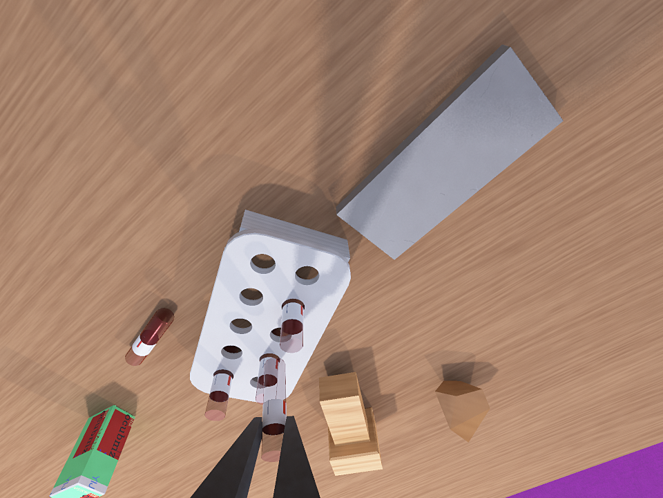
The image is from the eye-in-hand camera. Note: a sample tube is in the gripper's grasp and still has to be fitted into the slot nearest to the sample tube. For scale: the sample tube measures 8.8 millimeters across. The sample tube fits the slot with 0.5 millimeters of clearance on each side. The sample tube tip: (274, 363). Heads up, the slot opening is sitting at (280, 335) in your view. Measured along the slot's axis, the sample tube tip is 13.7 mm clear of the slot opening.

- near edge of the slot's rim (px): (281, 327)
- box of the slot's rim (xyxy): [269, 327, 291, 342]
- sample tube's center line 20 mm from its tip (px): (274, 408)
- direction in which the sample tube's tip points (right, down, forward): [-0.11, -0.62, 0.78]
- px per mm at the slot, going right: 2.3
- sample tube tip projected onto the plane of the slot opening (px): (277, 337)
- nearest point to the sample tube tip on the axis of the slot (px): (278, 360)
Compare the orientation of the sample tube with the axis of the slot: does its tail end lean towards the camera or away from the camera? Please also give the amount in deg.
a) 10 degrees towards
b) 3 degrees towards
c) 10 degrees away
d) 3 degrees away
d
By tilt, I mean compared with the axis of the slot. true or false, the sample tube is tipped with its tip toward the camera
true
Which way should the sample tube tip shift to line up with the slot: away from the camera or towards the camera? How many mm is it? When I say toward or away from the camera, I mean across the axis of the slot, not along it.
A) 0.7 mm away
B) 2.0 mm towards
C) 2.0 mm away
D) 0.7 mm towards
B
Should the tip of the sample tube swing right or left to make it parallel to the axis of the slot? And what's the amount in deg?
4 degrees right
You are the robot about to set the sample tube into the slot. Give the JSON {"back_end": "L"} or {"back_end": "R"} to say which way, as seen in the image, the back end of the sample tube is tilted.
{"back_end": "R"}
